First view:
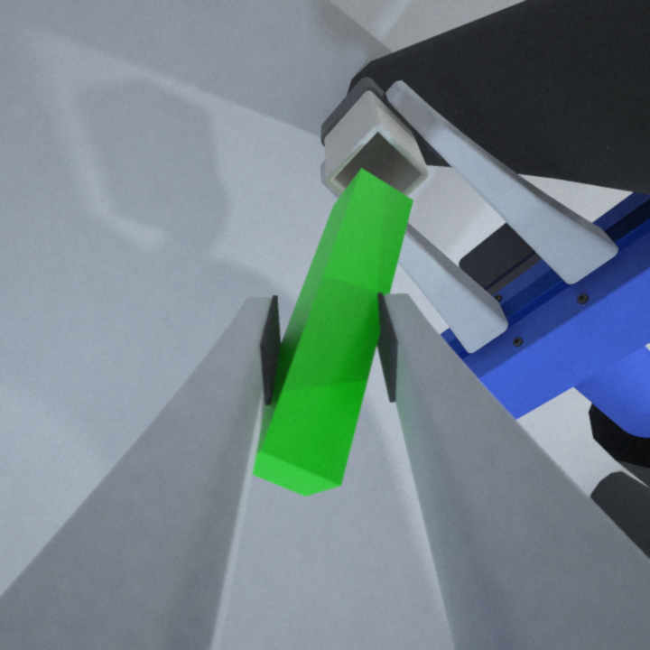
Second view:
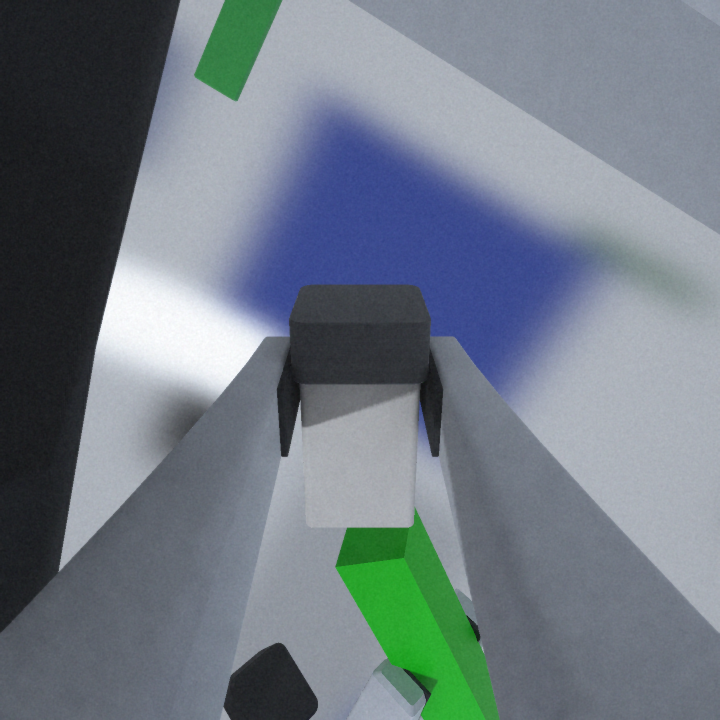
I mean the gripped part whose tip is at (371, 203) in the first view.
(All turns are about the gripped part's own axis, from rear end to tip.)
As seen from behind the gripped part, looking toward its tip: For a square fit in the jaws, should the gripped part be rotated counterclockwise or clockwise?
Counterclockwise
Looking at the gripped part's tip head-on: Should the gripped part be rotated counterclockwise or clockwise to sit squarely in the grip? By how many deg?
Clockwise, 28°
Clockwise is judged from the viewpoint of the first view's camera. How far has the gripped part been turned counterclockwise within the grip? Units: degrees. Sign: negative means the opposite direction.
-28
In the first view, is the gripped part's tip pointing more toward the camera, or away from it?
Away
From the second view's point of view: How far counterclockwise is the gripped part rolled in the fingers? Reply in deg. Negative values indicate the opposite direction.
28
